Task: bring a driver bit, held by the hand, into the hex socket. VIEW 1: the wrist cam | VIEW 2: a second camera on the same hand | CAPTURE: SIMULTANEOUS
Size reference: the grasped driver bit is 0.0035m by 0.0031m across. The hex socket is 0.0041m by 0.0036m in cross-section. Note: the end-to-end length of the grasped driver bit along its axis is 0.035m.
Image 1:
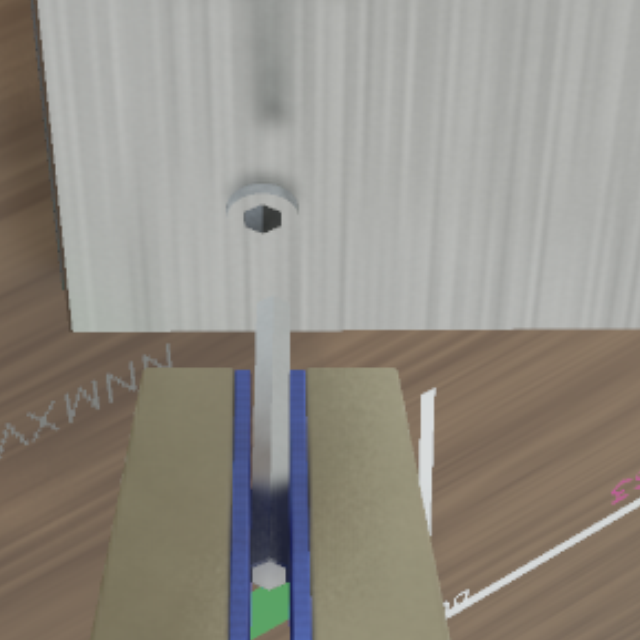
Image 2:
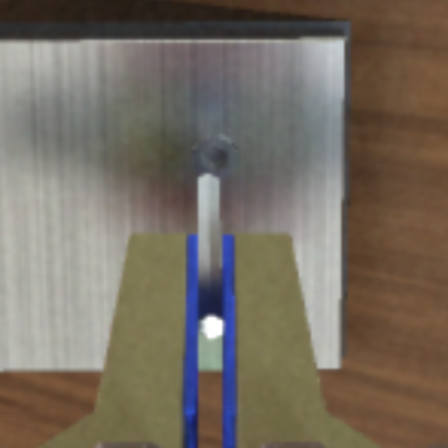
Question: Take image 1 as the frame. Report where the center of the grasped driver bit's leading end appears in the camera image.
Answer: [273, 309]

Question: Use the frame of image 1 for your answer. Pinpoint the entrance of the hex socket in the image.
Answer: [262, 219]

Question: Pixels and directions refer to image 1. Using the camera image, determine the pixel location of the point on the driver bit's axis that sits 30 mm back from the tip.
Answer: [269, 534]

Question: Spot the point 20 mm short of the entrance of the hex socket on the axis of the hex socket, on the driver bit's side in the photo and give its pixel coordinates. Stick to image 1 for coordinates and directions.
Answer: [262, 380]

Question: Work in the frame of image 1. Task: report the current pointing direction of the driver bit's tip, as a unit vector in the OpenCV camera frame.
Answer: [0.01, -0.52, 0.86]

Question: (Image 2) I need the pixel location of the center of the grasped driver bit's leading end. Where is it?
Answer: [208, 183]

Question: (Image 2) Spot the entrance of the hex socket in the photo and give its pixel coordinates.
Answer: [215, 159]

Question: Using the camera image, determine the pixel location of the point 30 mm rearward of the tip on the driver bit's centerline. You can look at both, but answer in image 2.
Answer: [210, 304]

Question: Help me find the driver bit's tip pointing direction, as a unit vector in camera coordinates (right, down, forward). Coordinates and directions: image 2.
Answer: [-0.01, -0.42, 0.91]

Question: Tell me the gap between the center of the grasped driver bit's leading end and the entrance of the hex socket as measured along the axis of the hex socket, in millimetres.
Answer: 12 mm

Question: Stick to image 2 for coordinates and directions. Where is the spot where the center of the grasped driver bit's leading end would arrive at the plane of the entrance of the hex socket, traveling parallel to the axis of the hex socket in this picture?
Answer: [208, 159]

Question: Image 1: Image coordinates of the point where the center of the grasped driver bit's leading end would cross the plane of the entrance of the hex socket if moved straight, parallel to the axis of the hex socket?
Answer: [273, 219]

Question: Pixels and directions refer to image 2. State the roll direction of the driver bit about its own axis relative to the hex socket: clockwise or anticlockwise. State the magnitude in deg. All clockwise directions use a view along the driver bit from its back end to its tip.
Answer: 0°

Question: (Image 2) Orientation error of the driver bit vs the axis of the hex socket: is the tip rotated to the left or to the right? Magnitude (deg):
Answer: left, 1°

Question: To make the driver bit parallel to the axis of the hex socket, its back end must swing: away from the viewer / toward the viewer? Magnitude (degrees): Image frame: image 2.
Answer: toward, 12°

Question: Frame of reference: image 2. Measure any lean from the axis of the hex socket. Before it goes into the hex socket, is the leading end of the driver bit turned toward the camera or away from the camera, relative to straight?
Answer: toward

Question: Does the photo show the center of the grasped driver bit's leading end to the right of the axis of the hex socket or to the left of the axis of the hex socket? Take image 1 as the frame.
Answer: right

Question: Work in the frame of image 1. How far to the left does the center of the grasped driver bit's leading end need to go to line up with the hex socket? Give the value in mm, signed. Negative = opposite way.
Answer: 1
